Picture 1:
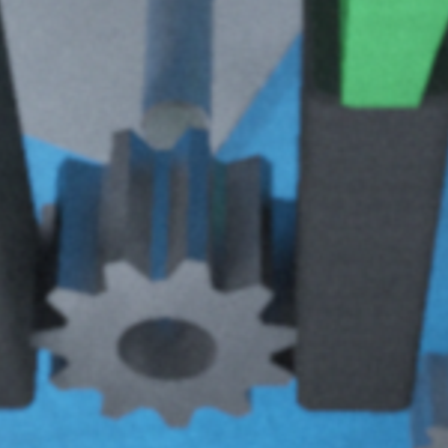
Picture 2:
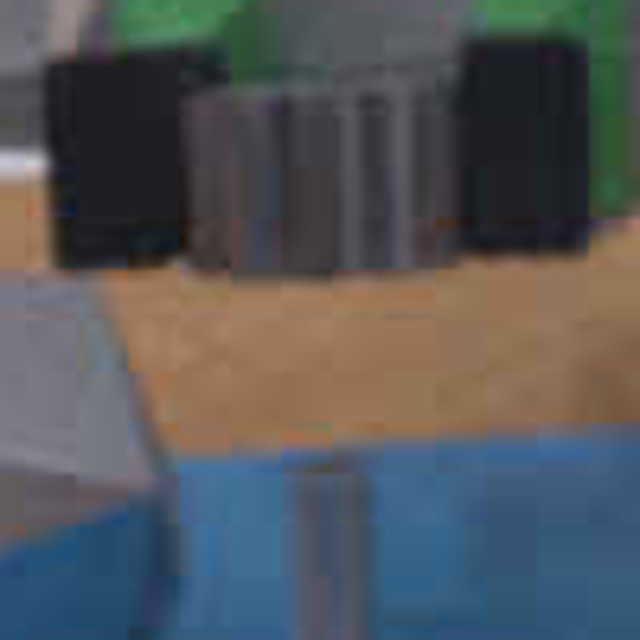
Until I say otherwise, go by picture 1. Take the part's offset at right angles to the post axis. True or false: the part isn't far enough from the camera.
True

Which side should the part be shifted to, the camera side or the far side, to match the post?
The far side, 4.6 mm.

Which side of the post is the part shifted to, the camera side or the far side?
The camera side, 4.6 mm.
